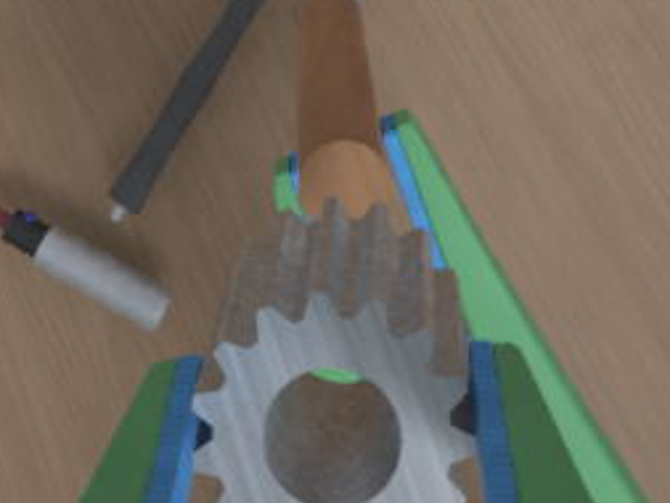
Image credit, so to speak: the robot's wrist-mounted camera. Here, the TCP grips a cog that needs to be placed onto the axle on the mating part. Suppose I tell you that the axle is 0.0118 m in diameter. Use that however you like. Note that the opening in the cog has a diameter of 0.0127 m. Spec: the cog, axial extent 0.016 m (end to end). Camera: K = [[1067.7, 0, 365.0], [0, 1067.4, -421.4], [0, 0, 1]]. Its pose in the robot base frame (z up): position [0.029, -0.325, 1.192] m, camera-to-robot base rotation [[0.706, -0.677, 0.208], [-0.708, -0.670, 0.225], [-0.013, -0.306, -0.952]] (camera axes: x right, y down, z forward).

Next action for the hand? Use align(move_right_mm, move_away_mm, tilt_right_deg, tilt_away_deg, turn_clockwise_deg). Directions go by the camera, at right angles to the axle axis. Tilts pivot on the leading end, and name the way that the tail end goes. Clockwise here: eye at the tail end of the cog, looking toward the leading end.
align(1.3, -0.8, 6, 1, 0)
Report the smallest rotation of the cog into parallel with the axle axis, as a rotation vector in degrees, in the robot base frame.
[4, 4, 2]
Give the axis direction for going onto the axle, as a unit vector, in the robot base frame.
[0.14, 0.25, -0.96]
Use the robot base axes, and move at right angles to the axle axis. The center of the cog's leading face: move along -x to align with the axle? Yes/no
No
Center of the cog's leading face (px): (342, 321)
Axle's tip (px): (343, 187)
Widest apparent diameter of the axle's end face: 94 px
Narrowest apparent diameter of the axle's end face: 89 px
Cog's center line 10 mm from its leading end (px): (336, 389)
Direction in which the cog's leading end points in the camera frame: [0.04, 0.03, 1.00]
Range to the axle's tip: 15.8 cm
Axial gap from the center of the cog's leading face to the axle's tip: 25 mm
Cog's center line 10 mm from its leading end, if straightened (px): (347, 390)
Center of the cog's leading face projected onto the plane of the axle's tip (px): (334, 194)
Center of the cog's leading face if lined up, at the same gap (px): (354, 312)
